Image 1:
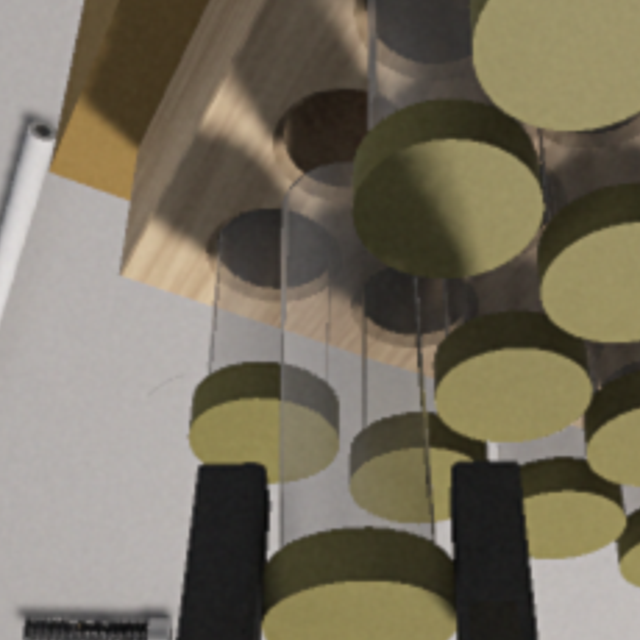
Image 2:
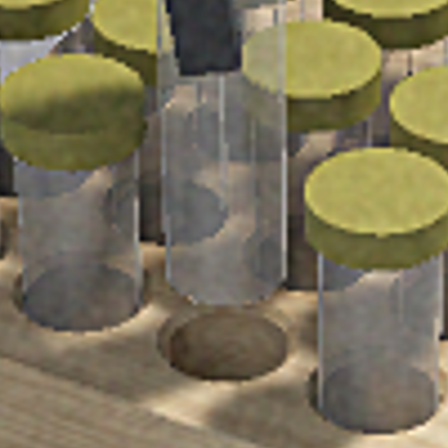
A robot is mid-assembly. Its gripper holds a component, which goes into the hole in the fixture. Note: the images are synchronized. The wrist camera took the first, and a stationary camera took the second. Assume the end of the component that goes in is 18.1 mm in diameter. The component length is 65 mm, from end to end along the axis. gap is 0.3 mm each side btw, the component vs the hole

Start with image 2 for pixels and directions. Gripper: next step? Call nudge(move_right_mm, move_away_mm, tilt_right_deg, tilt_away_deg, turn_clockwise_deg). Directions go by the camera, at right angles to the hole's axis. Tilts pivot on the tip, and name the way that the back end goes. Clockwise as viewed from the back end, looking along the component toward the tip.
nudge(0.0, 0.0, 0, -2, 0)
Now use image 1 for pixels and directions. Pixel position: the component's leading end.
[346, 206]
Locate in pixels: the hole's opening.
[347, 148]
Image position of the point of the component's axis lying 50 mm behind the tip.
[356, 509]
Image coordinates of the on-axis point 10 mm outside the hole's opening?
[346, 196]
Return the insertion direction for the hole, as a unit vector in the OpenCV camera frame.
[-0.02, -0.84, 0.55]
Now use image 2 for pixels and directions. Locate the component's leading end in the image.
[226, 276]
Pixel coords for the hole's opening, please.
[228, 339]
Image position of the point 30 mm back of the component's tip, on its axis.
[222, 106]
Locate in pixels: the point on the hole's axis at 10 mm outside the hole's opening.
[227, 286]
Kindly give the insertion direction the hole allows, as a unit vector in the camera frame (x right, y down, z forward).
[-0.05, 0.80, 0.60]
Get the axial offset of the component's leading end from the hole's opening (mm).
11.9 mm
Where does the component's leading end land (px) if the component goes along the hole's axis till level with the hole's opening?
[228, 339]
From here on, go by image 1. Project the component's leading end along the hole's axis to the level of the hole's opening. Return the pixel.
[347, 148]
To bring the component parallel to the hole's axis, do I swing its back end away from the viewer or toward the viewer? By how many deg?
0°
